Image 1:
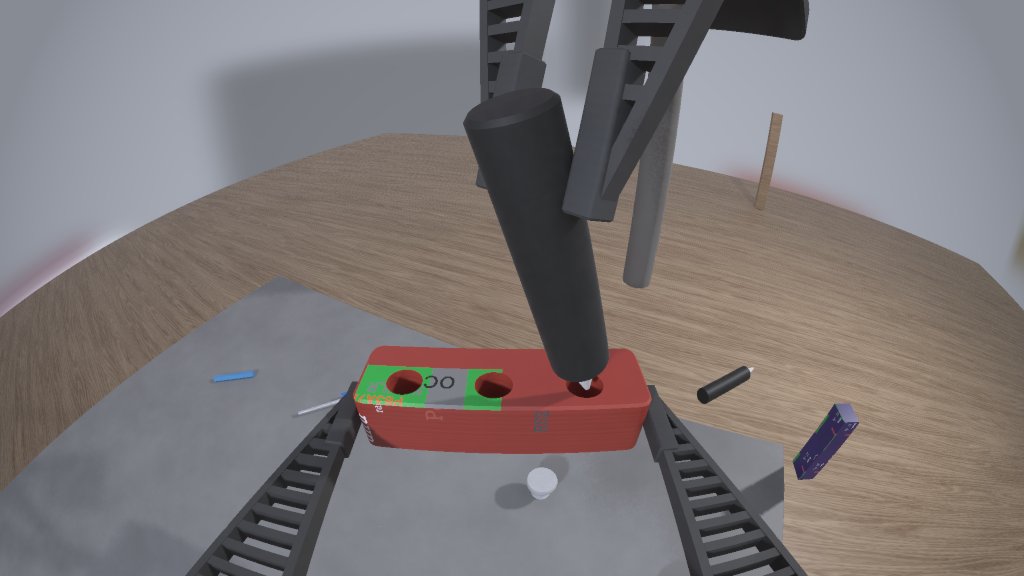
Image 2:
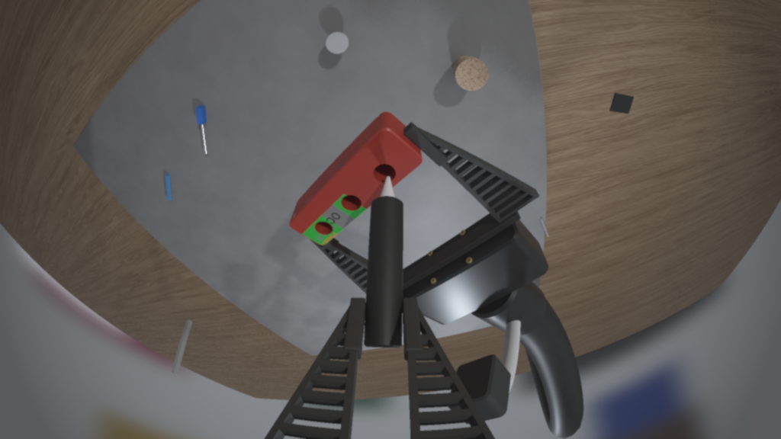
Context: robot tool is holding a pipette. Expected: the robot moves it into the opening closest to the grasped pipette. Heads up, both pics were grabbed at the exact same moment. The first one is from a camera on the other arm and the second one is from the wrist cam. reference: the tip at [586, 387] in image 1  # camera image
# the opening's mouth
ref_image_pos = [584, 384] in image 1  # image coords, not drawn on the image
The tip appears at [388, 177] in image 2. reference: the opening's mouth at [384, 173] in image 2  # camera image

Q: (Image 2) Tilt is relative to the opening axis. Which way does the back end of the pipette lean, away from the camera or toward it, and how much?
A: Away from the camera, 22 degrees.

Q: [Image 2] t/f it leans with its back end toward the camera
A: false

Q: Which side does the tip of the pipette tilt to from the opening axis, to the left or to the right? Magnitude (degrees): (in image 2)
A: 0 deg

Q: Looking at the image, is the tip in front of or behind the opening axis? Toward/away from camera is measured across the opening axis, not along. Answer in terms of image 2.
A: Behind

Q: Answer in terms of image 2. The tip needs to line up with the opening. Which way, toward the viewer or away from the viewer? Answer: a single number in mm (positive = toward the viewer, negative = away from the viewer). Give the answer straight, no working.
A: 1.6

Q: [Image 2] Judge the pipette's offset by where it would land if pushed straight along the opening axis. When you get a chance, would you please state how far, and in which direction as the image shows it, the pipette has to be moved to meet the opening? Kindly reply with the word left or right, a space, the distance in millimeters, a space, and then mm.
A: left 2.1 mm

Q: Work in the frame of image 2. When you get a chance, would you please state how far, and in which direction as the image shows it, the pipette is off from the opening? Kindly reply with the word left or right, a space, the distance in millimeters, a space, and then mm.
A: right 2.1 mm
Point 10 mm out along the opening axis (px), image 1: [588, 361]
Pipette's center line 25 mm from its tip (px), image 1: [575, 340]
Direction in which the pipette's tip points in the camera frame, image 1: [0.27, 0.70, 0.66]
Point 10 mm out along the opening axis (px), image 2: [384, 184]
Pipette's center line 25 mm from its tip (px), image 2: [386, 218]
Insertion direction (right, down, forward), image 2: [0.00, -0.68, 0.73]
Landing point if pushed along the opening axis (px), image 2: [388, 176]
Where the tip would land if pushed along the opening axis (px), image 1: [586, 390]

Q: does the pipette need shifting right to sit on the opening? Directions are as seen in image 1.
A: no

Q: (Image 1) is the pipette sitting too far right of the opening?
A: yes
